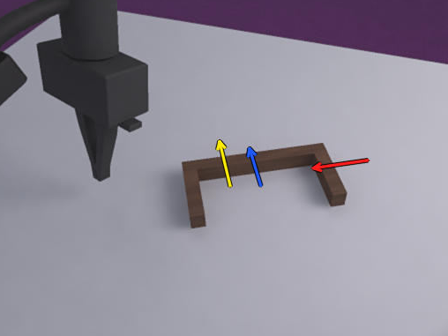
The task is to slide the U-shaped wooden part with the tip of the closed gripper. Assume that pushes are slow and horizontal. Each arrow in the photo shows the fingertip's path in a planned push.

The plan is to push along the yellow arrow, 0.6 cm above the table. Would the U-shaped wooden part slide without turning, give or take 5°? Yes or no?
No
